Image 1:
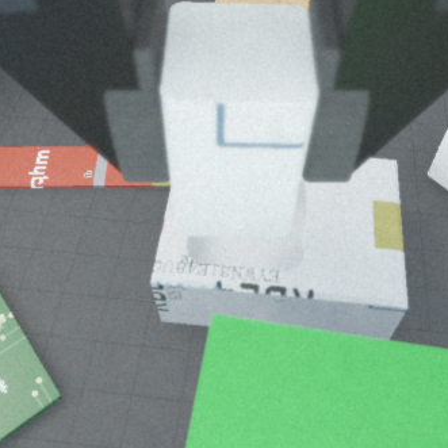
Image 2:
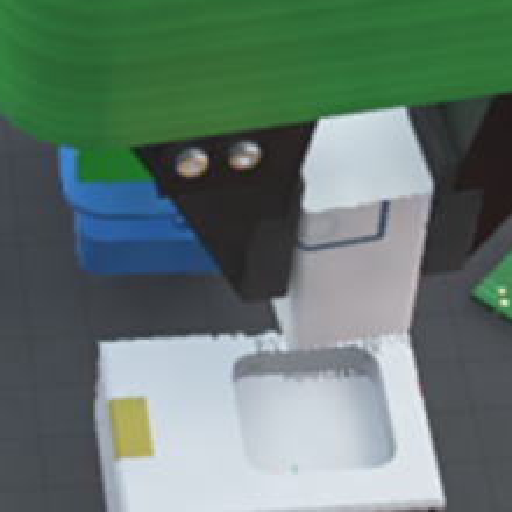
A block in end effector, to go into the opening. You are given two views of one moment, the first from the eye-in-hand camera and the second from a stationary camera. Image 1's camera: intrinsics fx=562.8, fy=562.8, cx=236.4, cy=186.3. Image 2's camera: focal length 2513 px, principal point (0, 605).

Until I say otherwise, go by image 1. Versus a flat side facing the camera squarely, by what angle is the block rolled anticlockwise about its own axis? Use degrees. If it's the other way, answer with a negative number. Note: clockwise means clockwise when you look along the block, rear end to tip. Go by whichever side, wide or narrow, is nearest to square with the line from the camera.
2
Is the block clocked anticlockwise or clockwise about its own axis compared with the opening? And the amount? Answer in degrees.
6 deg anticlockwise
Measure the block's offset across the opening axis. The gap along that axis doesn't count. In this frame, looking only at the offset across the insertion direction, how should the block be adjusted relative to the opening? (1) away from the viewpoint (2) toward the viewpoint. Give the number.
1
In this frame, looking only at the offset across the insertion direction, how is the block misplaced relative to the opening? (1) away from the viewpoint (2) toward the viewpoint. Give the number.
2
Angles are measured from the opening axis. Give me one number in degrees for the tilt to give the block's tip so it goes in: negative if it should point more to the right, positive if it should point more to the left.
-2°
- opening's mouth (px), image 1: (248, 216)
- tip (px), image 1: (233, 189)
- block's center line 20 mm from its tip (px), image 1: (236, 122)
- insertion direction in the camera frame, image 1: [0.00, 0.59, 0.81]
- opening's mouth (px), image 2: (313, 409)
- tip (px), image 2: (334, 293)
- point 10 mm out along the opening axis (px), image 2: (319, 375)
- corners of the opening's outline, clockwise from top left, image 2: (228, 354), (376, 345), (401, 466), (248, 476)
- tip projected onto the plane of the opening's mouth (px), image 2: (320, 372)
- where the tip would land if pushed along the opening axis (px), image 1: (233, 245)
